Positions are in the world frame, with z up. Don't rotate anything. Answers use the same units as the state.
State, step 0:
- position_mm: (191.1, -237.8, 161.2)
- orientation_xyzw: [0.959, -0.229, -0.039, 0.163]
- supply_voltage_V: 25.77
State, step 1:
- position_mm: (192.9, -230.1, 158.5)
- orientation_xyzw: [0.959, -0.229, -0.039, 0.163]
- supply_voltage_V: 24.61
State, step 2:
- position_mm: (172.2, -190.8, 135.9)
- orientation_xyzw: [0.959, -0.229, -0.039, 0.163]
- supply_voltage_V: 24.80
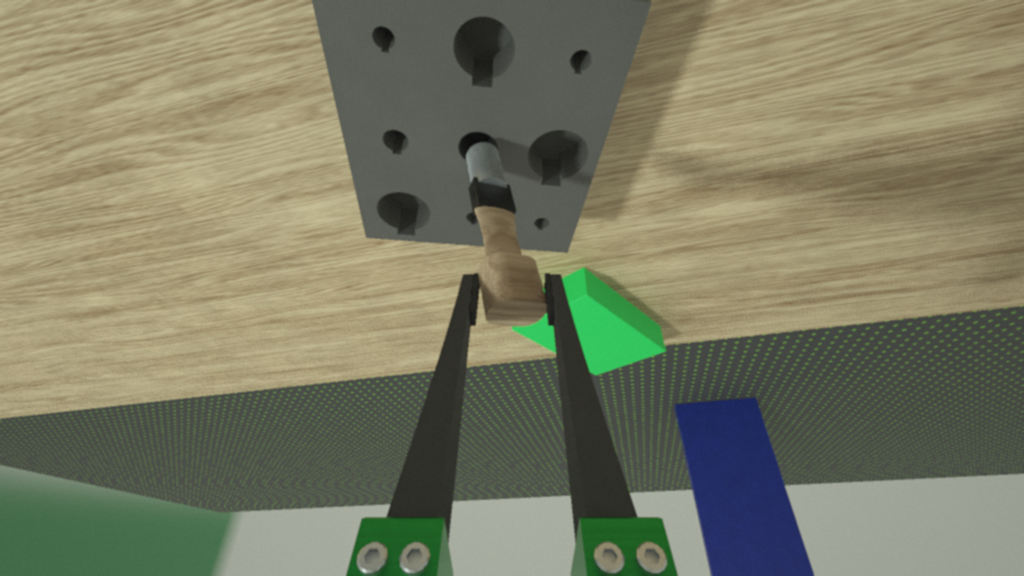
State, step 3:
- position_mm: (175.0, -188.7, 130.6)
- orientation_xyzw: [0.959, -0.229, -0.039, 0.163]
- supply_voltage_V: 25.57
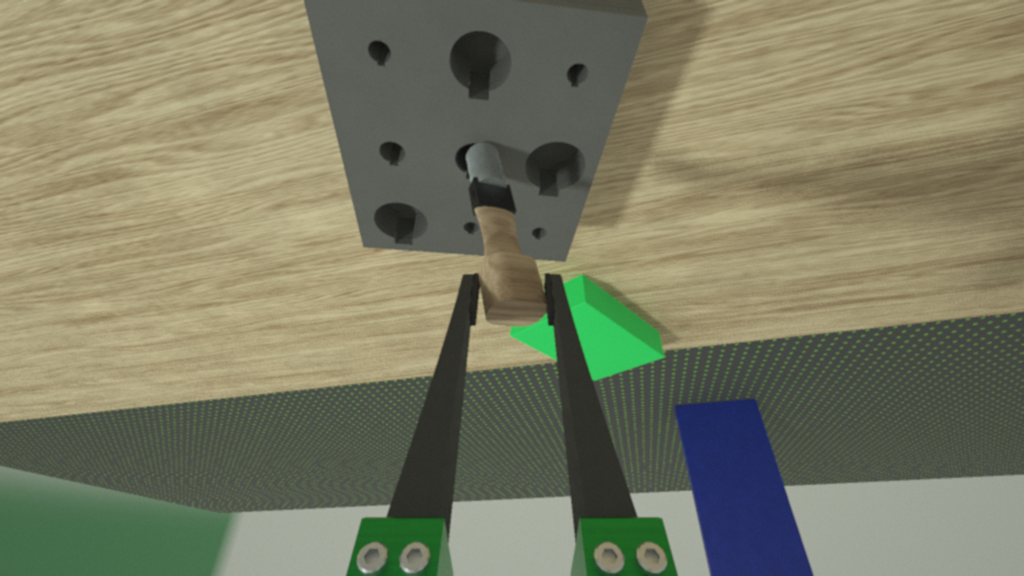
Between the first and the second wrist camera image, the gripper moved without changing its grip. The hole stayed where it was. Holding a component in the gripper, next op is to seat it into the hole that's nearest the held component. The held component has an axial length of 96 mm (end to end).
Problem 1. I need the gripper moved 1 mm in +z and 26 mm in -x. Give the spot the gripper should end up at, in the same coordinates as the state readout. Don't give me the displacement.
(149.0, -188.7, 131.6)
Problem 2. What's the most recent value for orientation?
[0.959, -0.229, -0.039, 0.163]
